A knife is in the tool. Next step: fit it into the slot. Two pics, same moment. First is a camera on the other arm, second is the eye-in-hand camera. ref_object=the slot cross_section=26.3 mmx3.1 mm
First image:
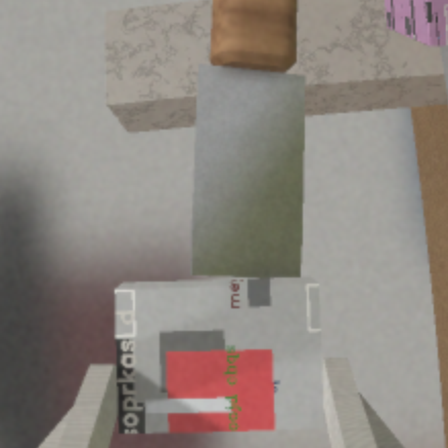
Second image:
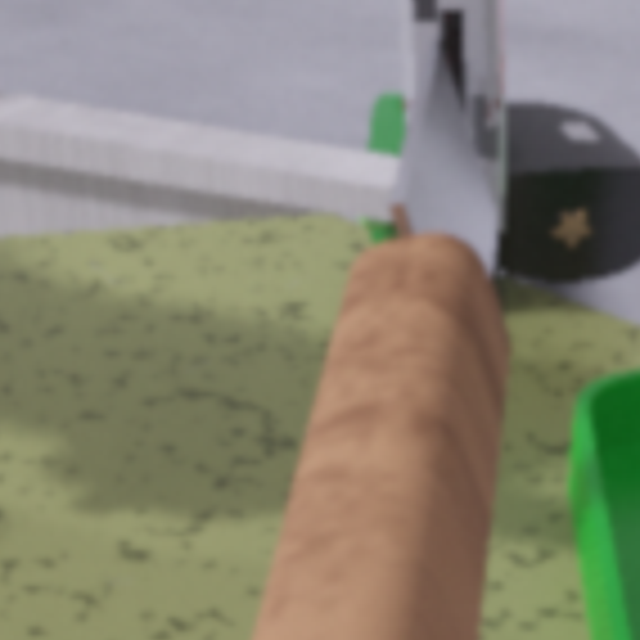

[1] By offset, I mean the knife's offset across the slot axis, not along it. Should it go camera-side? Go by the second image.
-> Yes.
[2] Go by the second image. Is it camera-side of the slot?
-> No.
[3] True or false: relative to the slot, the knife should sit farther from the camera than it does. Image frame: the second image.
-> False
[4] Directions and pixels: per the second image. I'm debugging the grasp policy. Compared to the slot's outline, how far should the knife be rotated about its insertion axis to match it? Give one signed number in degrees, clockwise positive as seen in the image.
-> 15.4°
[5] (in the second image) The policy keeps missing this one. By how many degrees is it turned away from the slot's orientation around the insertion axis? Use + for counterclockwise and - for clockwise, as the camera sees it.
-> 15.4°
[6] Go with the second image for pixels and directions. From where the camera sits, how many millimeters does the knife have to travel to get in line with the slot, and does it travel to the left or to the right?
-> 2 mm, to the left
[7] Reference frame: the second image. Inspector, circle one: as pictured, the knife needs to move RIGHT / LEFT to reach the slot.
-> Left
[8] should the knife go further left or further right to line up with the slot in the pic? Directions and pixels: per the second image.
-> further left
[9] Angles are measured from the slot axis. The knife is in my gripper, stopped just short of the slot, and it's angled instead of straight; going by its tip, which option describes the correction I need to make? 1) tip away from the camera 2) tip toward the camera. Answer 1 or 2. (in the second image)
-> 1
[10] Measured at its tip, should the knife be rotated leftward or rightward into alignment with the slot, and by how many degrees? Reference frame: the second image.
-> Leftward, 2.1°
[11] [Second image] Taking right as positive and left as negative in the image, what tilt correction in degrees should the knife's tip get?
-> -2.1°
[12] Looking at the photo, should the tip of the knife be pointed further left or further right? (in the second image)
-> It should be pointed further left.
